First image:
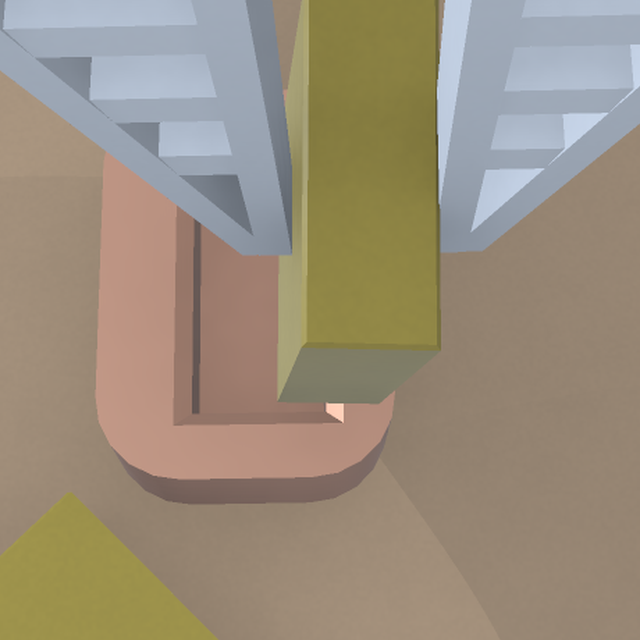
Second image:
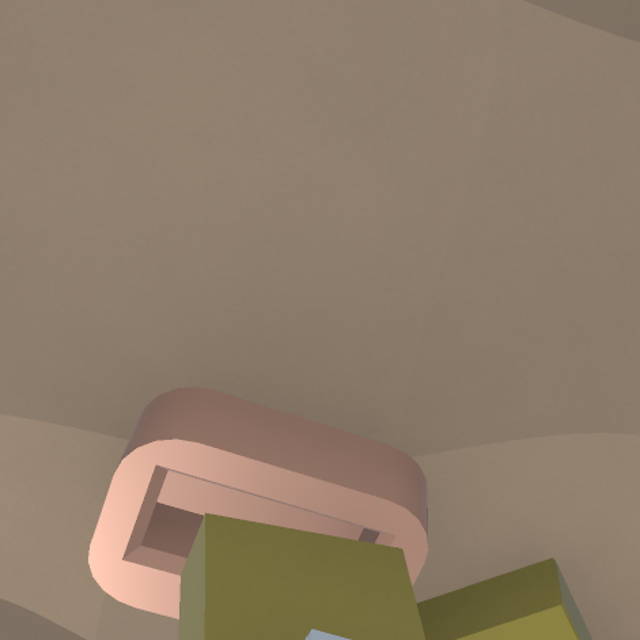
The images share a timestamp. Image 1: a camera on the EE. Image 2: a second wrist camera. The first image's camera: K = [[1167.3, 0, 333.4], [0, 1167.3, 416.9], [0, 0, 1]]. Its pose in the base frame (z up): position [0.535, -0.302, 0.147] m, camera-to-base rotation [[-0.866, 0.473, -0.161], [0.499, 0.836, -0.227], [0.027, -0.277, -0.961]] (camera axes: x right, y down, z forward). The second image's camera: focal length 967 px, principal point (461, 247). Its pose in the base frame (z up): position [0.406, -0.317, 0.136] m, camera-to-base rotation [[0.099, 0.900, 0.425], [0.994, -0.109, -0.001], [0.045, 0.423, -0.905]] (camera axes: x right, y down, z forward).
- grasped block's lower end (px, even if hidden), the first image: (328, 270)
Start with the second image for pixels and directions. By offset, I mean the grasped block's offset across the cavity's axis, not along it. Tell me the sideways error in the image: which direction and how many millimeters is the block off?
Right, 5.6 mm
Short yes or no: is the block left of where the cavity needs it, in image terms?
No
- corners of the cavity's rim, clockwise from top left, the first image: (193, 142), (320, 141), (326, 406), (190, 408)
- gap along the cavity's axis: 9.5 mm
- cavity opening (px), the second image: (259, 547)
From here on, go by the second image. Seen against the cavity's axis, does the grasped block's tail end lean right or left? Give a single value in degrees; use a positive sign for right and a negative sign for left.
10
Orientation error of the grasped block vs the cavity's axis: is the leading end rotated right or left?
left
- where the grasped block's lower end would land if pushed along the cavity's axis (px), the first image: (326, 301)
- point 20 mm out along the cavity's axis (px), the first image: (251, 195)
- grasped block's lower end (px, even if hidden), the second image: (294, 559)
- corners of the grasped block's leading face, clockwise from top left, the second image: (207, 513), (398, 548), (373, 600), (184, 571)
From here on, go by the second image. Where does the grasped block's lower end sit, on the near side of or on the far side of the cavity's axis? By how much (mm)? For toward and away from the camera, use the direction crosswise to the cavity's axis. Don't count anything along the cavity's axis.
7.5 mm to the near side
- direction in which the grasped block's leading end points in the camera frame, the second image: [-0.23, -0.41, 0.88]
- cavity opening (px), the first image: (257, 270)
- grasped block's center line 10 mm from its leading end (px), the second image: (299, 609)
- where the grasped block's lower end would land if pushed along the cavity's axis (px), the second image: (301, 516)
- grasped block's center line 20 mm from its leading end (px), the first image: (348, 222)
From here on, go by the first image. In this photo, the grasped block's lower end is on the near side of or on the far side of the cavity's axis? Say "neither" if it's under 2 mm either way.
near side
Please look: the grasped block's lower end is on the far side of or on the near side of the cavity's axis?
near side
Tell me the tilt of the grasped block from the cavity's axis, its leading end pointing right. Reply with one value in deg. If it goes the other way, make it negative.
-4
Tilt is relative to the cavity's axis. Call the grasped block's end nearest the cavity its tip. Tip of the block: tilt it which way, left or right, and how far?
4° to the right
